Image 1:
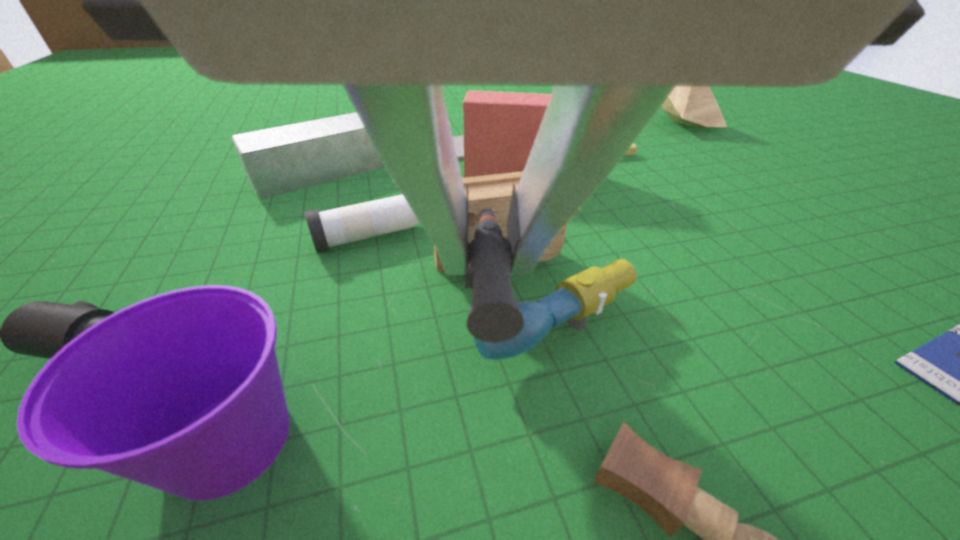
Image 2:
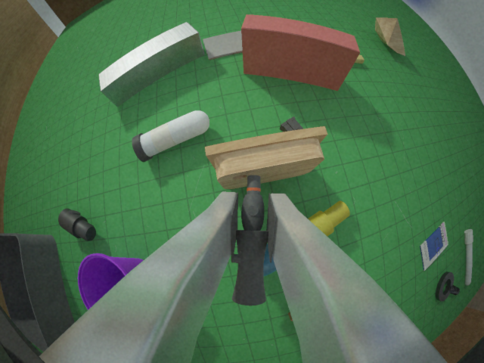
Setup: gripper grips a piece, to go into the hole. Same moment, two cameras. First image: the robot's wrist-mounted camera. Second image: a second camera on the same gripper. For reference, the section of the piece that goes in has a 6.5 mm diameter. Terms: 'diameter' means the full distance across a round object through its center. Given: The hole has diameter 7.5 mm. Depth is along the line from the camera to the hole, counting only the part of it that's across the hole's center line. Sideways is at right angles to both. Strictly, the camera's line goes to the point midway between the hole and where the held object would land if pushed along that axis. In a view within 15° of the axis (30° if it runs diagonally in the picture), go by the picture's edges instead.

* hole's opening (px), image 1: (468, 220)
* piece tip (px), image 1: (486, 214)
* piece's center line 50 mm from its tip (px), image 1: (493, 298)
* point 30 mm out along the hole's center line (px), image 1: (488, 265)
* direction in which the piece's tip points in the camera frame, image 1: [-0.03, -0.63, 0.78]
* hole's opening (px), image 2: (239, 177)
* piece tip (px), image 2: (254, 176)
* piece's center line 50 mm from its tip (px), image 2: (250, 279)
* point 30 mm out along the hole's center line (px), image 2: (251, 235)
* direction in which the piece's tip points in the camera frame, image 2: [0.04, -0.97, 0.23]
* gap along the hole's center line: 1.8 mm
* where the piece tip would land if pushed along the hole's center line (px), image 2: (253, 173)
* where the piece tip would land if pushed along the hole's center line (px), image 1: (485, 212)
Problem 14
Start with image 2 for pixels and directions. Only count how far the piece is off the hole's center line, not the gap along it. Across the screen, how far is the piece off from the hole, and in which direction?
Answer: 7.1 mm to the right
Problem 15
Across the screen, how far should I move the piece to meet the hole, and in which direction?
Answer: 7.1 mm to the left
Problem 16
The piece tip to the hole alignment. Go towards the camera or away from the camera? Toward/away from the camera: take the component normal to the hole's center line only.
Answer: away
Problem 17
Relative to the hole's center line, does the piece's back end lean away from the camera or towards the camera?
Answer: towards
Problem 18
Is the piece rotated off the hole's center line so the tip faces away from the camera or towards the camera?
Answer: away
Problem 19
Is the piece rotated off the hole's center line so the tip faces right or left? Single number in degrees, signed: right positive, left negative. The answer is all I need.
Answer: 13
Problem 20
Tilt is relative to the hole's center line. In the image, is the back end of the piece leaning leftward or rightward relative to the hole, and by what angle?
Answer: Leftward, 13°
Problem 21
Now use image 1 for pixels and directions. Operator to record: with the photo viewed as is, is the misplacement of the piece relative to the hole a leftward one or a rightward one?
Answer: Rightward
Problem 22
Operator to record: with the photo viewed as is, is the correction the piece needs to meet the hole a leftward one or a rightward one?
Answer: Leftward
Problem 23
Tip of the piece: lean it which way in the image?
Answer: Left
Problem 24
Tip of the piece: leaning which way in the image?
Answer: Right
